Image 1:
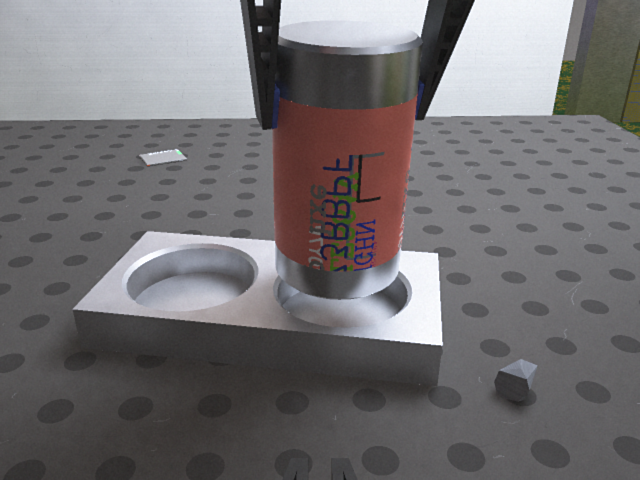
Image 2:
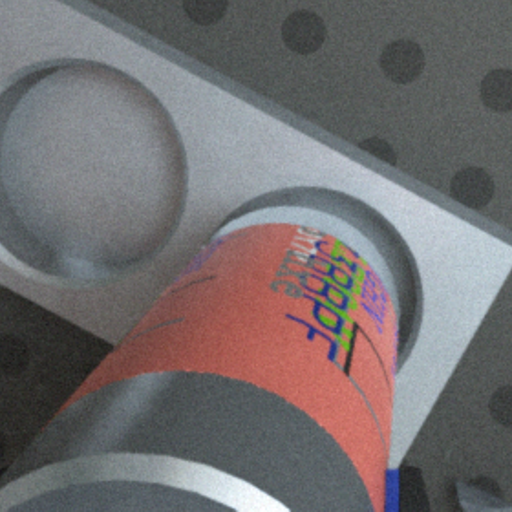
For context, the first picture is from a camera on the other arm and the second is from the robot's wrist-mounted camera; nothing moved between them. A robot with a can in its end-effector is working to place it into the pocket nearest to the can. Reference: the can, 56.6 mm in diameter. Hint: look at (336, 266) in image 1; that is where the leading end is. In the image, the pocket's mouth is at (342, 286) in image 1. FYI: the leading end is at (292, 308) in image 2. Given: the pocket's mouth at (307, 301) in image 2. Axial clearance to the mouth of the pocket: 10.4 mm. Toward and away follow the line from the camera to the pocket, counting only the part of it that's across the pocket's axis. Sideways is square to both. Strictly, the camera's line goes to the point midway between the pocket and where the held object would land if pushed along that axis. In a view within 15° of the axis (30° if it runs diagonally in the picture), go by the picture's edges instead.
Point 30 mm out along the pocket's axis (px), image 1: (343, 228)
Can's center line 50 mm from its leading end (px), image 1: (341, 165)
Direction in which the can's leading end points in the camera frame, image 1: [-0.02, 0.87, 0.50]
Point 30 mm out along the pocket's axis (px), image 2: (286, 348)
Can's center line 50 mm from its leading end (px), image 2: (245, 421)
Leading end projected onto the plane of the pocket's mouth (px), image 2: (298, 294)
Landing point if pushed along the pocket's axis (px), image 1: (336, 285)
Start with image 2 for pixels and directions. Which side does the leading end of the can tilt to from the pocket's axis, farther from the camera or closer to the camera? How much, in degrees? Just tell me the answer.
Closer, 3°
